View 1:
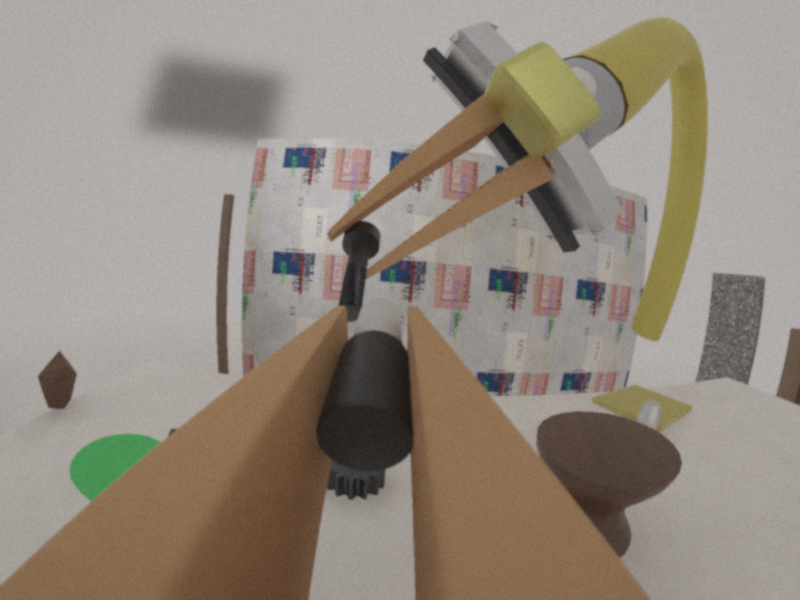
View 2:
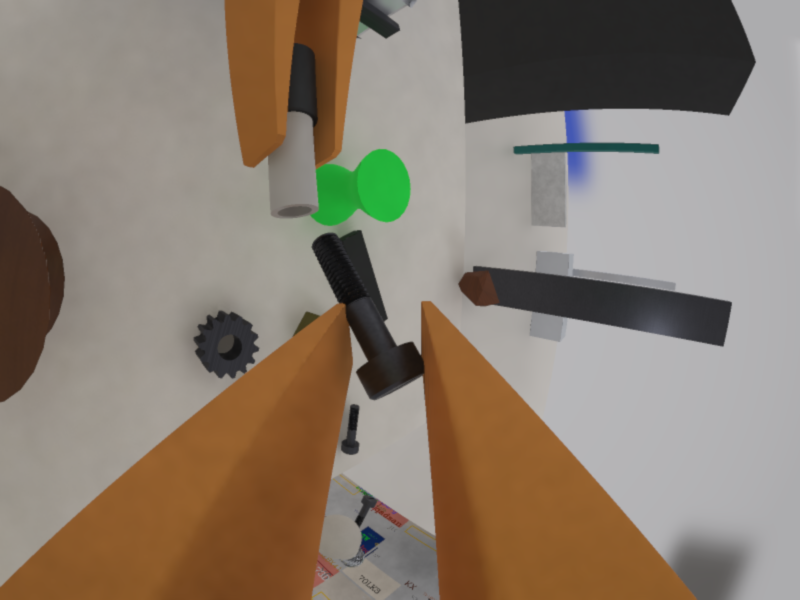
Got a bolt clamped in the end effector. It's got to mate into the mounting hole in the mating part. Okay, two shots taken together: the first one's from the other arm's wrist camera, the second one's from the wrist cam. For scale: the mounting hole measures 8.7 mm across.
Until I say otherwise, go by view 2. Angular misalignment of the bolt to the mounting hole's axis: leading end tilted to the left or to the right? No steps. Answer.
Left

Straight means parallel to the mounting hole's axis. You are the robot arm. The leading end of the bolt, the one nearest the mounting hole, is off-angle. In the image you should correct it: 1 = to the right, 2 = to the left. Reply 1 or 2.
1

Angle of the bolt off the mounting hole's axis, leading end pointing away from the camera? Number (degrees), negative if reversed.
+24

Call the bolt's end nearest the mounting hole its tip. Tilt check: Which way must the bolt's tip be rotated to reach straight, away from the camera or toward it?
The tip must be rotated 24° toward the camera.

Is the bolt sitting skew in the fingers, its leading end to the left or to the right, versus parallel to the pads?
Left

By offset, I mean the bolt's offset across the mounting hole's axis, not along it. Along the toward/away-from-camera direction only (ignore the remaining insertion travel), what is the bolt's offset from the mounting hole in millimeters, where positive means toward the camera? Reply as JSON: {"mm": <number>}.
{"mm": -8}

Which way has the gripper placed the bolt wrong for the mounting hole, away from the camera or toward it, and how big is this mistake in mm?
Away from the camera, 8 mm.
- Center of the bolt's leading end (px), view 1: [348, 314]
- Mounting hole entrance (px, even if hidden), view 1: [380, 317]
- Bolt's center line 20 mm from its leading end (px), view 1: [356, 272]
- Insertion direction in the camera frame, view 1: [0.00, 0.33, -0.95]
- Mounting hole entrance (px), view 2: [294, 211]
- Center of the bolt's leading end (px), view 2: [324, 241]
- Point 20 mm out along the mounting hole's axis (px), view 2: [302, 291]
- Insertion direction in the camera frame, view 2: [-0.13, -0.99, -0.03]
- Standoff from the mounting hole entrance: 7 mm
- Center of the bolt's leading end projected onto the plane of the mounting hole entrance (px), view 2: [322, 216]
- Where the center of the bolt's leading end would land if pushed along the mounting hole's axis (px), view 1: [345, 323]
